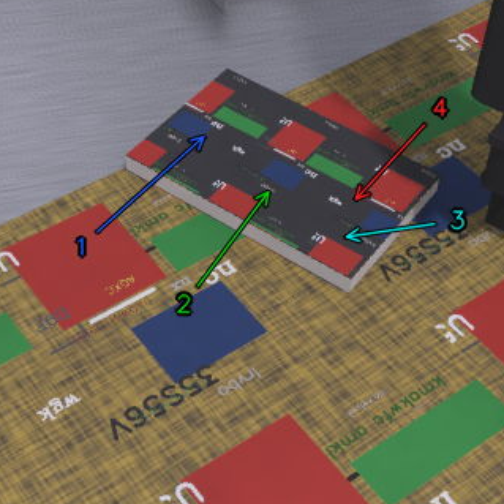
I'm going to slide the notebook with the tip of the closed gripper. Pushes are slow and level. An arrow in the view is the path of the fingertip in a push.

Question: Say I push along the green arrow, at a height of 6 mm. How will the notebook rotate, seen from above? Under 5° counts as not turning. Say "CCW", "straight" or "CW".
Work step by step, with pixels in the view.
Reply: The push goes from (197, 286) to (268, 192).
In the view, it goes mostly up.
The center of mass is at (283, 172).
The push's line passes through the center of mass.
Pushing up, through the center of mass, slides it with almost no turn.
Answer: straight
